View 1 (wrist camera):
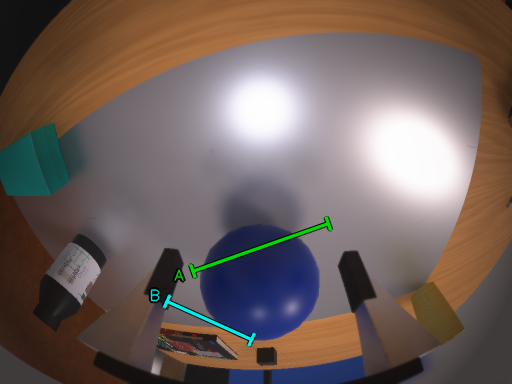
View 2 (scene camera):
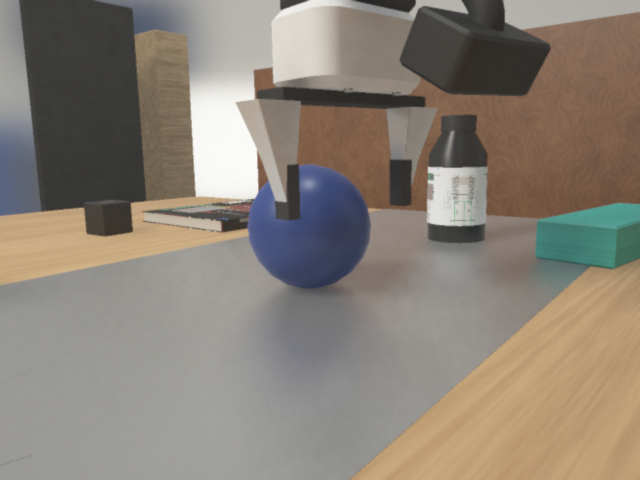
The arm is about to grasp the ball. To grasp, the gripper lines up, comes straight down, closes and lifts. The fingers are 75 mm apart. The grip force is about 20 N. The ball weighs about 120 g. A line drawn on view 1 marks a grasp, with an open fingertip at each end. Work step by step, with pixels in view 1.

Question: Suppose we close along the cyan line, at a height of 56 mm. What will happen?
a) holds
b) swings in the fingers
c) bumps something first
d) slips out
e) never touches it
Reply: Open fingertips: (167, 301) and (251, 339)
Way in: clear.
Between the pads: nothing. They close 8 mm to the side of it.
Answer: e
